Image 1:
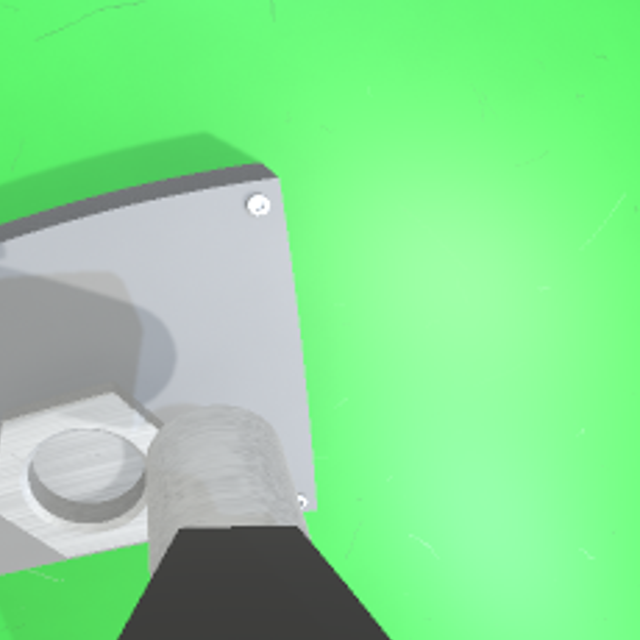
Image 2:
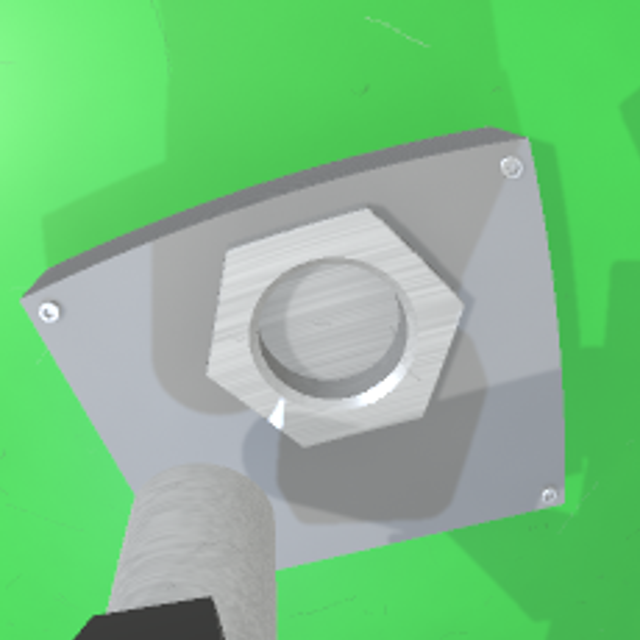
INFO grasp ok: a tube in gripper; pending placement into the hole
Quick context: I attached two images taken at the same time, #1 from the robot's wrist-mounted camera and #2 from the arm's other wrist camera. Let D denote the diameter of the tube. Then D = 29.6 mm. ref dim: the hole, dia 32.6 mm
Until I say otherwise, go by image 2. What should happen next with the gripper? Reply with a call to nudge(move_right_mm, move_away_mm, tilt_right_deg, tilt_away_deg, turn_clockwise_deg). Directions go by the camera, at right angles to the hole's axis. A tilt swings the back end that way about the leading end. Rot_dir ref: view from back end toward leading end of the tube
nudge(28.9, -27.5, 0, 1, 0)
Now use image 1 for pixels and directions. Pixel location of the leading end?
(215, 463)
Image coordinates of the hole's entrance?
(86, 484)
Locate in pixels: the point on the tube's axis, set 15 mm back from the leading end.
(223, 509)
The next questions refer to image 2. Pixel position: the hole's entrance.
(334, 338)
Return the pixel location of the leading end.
(202, 522)
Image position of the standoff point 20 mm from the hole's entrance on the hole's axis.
(346, 381)
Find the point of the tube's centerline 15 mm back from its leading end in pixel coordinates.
(196, 574)
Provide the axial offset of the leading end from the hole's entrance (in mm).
27 mm
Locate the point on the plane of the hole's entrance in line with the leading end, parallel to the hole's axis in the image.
(210, 447)
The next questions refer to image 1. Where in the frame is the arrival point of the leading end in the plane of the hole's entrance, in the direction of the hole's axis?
(203, 398)
